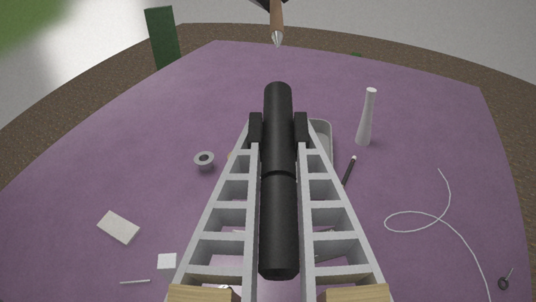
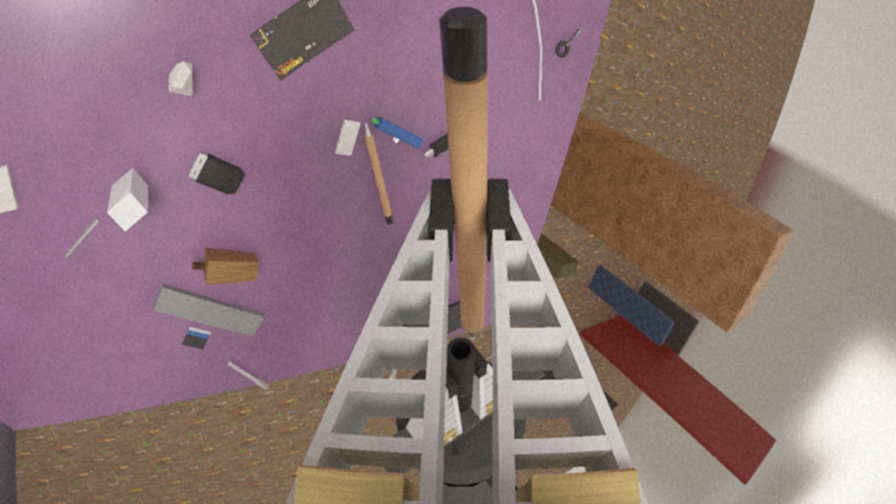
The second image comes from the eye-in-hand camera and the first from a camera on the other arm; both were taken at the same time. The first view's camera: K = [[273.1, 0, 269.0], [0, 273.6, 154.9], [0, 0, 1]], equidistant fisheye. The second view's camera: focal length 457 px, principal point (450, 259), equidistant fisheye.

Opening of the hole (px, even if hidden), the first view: (277, 91)
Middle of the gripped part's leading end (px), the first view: (277, 47)
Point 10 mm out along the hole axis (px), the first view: (277, 77)
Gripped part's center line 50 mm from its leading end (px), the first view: (275, 10)
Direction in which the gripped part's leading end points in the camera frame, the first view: [0.00, 0.80, -0.60]
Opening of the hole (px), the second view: (460, 350)
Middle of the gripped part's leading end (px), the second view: (473, 338)
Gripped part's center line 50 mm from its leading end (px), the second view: (471, 260)
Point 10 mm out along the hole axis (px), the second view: (460, 340)
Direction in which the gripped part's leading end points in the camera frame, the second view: [0.05, 0.57, 0.82]
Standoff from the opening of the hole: 25.1 mm
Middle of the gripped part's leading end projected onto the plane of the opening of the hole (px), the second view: (471, 362)
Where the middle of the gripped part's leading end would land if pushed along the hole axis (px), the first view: (278, 78)

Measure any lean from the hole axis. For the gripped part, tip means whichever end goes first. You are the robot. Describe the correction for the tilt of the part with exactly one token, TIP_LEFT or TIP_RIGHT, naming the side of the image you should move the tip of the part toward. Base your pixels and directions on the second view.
TIP_LEFT

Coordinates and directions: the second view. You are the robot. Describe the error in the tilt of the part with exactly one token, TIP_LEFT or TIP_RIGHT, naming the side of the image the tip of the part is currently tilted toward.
TIP_RIGHT

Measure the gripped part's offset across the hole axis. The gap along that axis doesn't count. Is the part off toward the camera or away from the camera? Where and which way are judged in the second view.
toward the camera

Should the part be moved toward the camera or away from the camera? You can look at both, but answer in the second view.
away from the camera

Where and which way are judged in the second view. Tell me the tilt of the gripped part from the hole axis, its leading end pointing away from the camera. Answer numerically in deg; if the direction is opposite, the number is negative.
-1

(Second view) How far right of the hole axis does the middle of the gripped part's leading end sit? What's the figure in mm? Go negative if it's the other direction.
+4.8

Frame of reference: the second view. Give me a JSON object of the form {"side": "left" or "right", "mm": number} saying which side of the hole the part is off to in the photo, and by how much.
{"side": "right", "mm": 4.8}

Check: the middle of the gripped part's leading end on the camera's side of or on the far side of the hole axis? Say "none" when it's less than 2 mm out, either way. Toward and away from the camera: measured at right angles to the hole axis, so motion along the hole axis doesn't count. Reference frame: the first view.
Camera's side

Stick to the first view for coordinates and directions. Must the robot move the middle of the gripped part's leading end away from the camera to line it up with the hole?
Yes
